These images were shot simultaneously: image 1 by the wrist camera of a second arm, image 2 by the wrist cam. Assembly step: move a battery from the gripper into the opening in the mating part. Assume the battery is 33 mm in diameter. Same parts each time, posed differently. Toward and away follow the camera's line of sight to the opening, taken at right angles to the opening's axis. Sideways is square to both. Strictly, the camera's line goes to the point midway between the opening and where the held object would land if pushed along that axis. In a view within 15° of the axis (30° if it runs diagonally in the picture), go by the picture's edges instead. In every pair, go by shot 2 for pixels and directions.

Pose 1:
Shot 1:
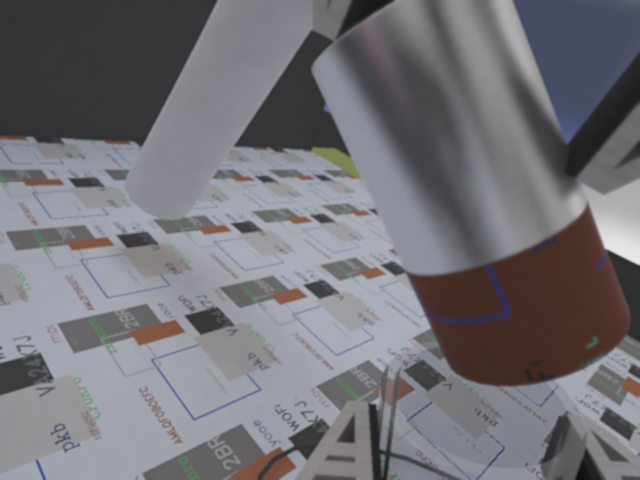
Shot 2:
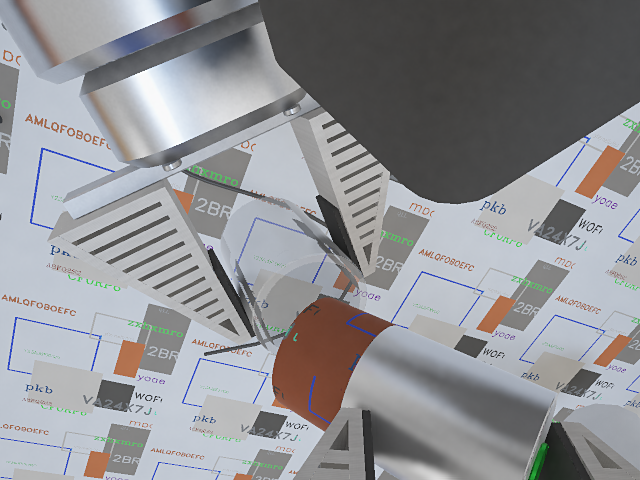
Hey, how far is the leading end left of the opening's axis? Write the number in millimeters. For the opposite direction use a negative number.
7.1
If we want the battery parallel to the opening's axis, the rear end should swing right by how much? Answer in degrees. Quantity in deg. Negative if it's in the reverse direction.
-27
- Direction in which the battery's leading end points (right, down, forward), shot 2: [-0.79, -0.27, 0.56]

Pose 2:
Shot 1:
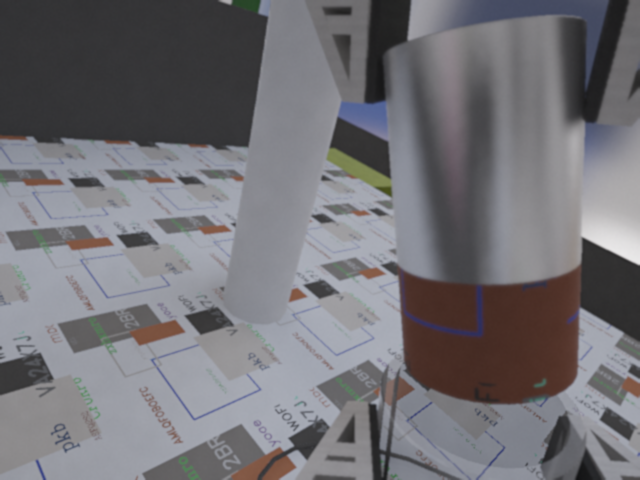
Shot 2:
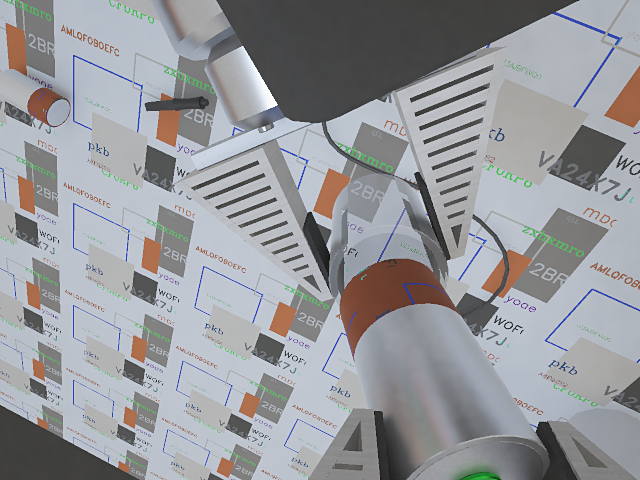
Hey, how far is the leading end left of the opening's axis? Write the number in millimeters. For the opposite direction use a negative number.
0.7
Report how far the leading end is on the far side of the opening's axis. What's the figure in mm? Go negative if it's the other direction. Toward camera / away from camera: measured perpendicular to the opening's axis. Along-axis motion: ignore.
3.6
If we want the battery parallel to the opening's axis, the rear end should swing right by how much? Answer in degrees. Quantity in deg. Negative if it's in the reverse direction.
-10
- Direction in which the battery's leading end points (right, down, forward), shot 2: [-0.15, -0.51, 0.84]

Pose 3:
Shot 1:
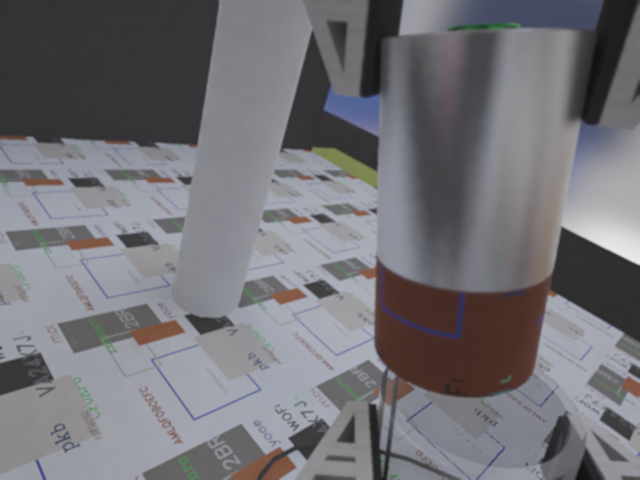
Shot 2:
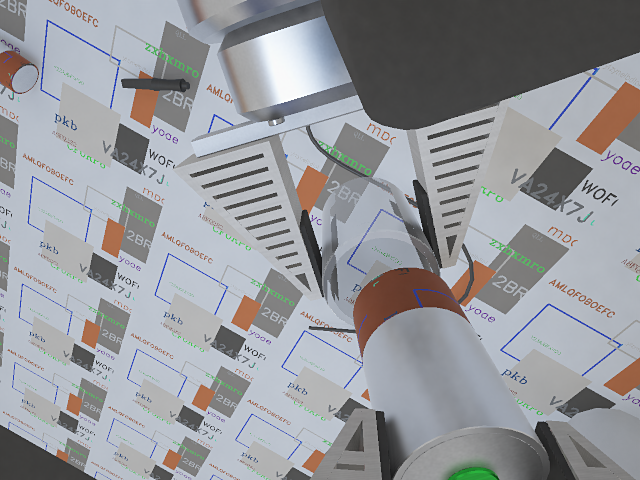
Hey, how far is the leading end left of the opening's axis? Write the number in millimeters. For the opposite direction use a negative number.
-4.7
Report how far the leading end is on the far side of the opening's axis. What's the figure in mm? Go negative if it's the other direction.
7.9
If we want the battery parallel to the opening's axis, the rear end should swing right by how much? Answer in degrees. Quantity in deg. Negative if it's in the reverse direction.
-3
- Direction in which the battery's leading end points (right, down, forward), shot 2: [-0.06, -0.44, 0.90]

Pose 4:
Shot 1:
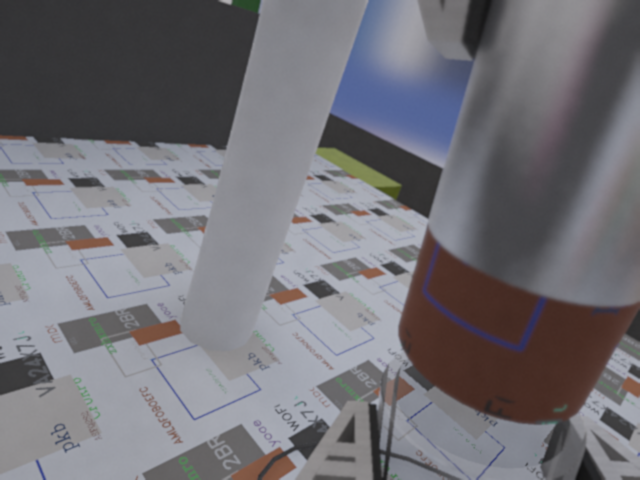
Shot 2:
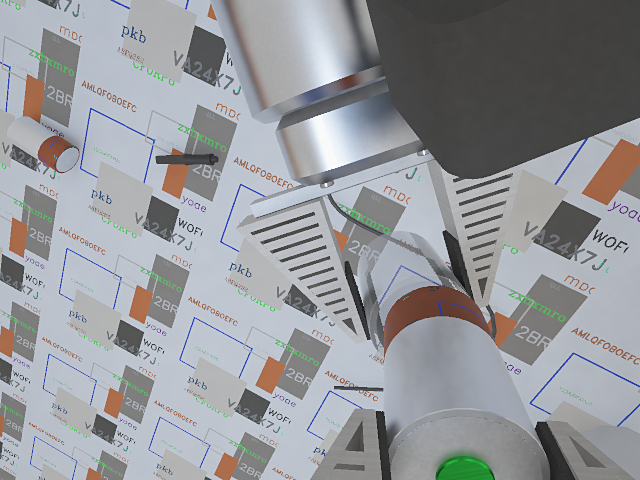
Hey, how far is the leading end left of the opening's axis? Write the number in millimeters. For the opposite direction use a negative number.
-2.7
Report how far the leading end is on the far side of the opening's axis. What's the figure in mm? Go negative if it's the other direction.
-4.5
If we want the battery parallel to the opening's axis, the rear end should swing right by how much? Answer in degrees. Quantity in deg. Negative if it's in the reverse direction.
7
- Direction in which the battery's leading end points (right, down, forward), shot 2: [0.14, -0.29, 0.95]

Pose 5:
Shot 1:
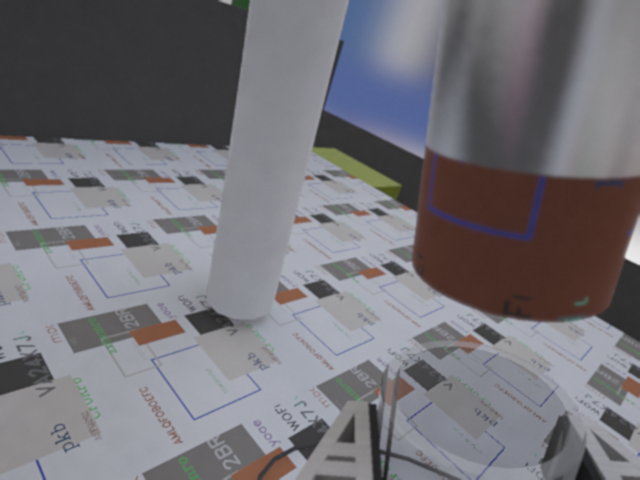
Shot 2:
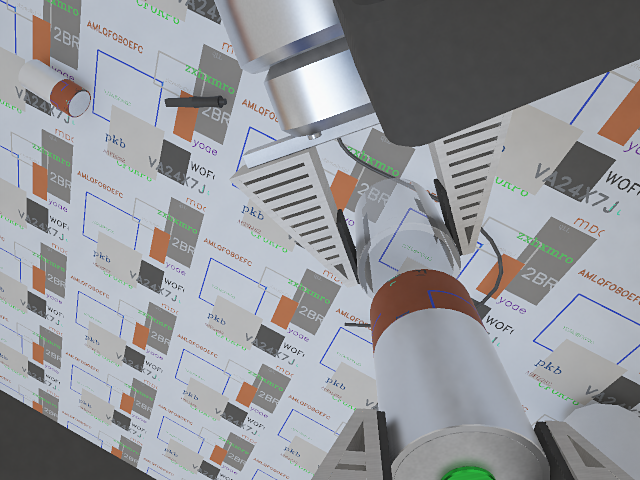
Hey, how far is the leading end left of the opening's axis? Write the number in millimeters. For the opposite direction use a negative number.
0.0
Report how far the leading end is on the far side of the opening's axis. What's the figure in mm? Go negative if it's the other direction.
0.0
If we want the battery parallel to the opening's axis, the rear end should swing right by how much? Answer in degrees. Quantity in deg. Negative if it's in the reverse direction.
0
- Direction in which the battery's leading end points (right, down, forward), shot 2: [0.05, -0.43, 0.90]
